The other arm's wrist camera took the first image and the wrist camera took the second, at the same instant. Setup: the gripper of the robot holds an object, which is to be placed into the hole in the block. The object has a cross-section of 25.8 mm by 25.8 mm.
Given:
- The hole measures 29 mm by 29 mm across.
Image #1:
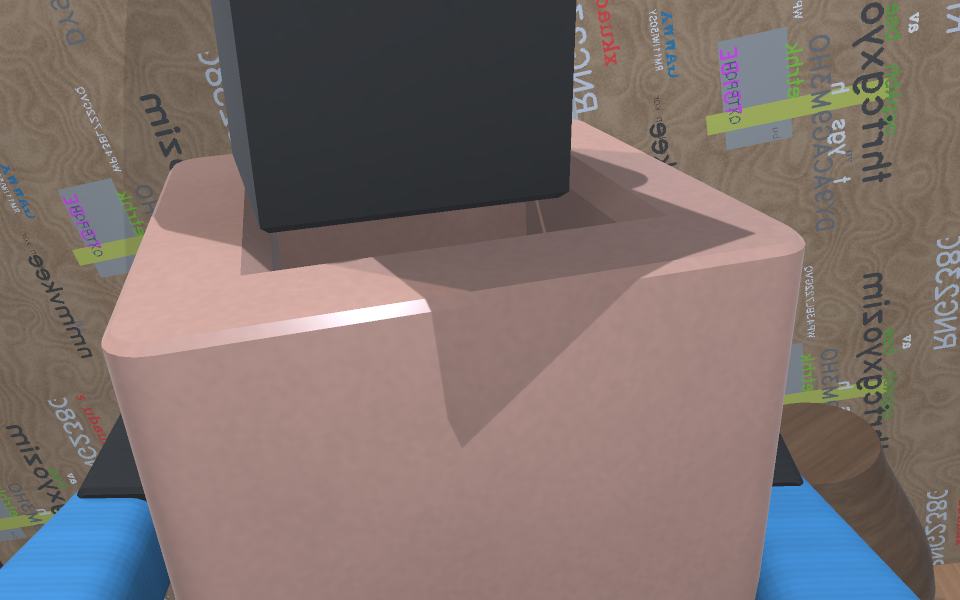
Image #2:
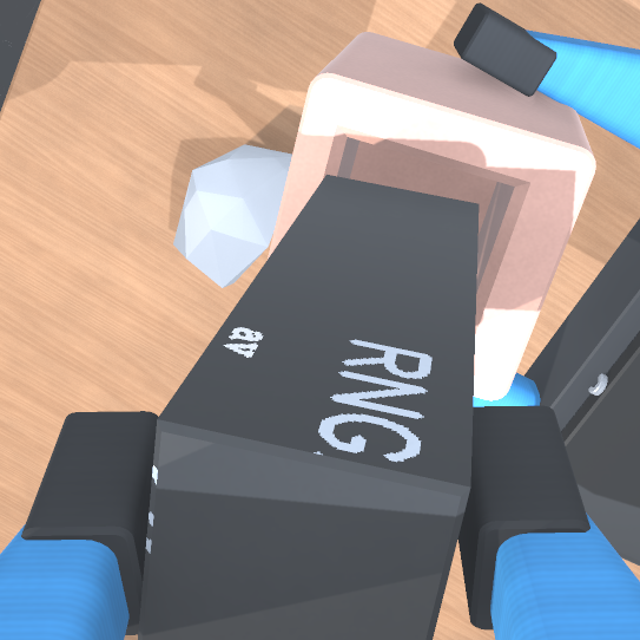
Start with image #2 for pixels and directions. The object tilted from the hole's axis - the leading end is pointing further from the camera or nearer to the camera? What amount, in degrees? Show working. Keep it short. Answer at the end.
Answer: Leading end at (389, 259)
50 mm back along its center line: (348, 393)
If it were straight, that would be at (345, 408)
The difference has a component of 15.0 px nearer to the camera
At about 7.06 px/mm, that's 15.0 / 7.06 = 2.1 mm
Its back end leans asin(2.1 / 50) = 2° that way, so its leading end points further from the camera
Answer: 2 deg further

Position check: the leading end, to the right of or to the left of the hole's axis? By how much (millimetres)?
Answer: 2.0 mm left

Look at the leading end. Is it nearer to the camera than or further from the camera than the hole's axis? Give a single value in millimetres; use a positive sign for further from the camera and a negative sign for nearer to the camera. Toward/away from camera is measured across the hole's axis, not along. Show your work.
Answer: Image #2: leading end at (389, 259), hole at (405, 244)
Image #1: leading end at (385, 177), hole at (424, 185)
Let g be the gap along the axis, d the offset away from image #2's camera, and s the offset to the right in image #2
s ≈ -2.0 mm
In image #2 it looks 3.3 mm out along the axis: 0.36 g + 0.93 d + 0.02 s = 3.3
In image #1 it looks 1.0 mm out along the axis: 0.96 g - 0.05 d - 0.27 s = 1.0
Solving: g = 0.7 mm, d = 3.3 mm
Answer: 3.3

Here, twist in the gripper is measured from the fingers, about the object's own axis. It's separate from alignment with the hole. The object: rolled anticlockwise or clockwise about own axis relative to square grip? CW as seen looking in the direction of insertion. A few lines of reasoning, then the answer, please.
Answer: Across its leading end, its midline runs from (319, 246) to (459, 273)
Square in the fingers, that would run from (319, 257) to (460, 262)
So it's rolled about 10° clockwise
Answer: Clockwise

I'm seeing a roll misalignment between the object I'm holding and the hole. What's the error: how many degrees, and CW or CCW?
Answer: 6° CCW

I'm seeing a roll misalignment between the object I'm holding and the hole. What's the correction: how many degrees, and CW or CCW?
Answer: 6° CW
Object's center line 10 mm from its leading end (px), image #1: (378, 68)
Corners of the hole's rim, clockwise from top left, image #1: (265, 166), (524, 137), (633, 211), (268, 261)
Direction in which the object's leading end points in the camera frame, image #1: [0.01, 0.91, 0.41]
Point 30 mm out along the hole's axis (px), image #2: (386, 317)
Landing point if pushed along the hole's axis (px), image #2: (389, 258)
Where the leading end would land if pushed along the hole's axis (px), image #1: (385, 184)

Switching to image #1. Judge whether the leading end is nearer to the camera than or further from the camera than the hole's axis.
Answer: Further

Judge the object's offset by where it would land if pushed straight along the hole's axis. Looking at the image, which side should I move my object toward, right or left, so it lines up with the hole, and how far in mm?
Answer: Right, 3.6 mm
